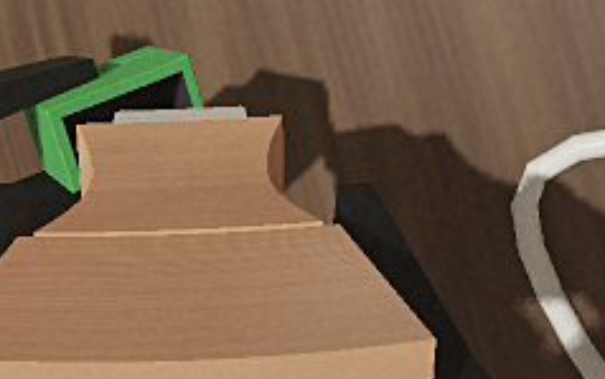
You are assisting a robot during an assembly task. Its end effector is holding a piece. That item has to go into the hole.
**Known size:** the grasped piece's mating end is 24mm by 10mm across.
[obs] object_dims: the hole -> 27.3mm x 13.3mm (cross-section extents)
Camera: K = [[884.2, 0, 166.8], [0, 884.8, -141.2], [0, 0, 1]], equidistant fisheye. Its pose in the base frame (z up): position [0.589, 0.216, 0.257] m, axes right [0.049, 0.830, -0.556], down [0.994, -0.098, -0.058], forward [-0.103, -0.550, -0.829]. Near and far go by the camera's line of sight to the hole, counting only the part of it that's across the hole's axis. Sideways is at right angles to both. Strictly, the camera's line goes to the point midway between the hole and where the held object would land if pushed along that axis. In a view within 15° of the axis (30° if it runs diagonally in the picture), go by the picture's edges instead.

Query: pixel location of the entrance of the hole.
(132,123)
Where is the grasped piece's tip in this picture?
(181,132)
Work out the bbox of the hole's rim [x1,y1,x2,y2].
[61, 70, 200, 178]
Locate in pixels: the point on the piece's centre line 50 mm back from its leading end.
(180,246)
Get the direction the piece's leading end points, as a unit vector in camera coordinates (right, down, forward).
[0.02, -0.01, 1.00]
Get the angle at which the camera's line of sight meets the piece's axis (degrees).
18°
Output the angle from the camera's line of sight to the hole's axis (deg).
23°
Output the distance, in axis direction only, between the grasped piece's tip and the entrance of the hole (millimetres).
15 mm
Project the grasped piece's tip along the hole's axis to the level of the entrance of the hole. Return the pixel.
(150,120)
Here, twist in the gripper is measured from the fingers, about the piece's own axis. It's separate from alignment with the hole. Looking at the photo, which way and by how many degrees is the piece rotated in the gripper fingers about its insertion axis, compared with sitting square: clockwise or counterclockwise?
counterclockwise, 3°
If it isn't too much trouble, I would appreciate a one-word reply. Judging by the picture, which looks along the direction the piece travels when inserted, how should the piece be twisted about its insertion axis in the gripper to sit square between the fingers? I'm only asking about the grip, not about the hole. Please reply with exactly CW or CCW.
CW
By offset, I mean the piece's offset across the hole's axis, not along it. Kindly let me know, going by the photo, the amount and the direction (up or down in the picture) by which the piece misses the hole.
Up, 2 mm
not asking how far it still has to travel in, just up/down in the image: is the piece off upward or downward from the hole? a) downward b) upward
b
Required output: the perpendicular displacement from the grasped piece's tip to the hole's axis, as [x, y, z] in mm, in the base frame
[0.3, -2.1, 3.3]
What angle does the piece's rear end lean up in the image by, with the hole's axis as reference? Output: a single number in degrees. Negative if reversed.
-17
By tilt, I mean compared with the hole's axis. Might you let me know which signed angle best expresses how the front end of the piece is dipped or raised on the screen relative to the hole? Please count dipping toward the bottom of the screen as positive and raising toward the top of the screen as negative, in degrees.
-17°
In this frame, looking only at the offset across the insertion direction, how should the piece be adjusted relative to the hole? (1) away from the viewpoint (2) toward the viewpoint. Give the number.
2
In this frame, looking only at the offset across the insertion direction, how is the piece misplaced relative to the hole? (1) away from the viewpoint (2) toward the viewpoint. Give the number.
1
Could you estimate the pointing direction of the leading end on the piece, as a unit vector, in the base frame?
[-0.11, -0.54, -0.84]
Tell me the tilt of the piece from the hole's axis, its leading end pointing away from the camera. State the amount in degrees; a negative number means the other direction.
19
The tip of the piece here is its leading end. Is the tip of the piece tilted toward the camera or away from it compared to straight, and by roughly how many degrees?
Away from the camera, 19°
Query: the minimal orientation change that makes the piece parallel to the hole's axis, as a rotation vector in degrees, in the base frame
[-24, -4, 6]
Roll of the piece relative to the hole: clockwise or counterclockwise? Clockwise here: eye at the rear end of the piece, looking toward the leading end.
Clockwise
